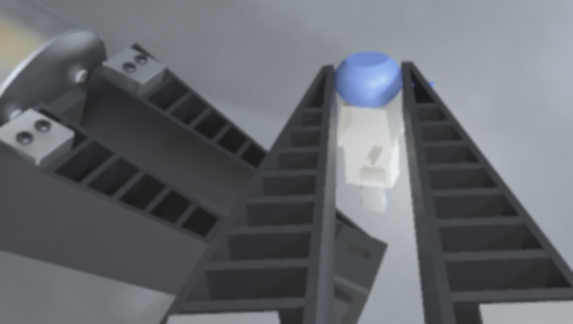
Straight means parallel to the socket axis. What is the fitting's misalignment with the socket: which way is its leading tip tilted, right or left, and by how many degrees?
Right, 21 degrees

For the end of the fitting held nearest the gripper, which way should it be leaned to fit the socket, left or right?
right

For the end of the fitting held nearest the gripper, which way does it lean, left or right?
left

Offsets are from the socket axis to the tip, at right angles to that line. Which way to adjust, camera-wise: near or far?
Far.

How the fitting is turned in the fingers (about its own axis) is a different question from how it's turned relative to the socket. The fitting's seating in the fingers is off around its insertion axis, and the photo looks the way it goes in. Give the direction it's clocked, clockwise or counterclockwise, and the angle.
clockwise, 18°

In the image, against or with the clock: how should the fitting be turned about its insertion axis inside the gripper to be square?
against the clock
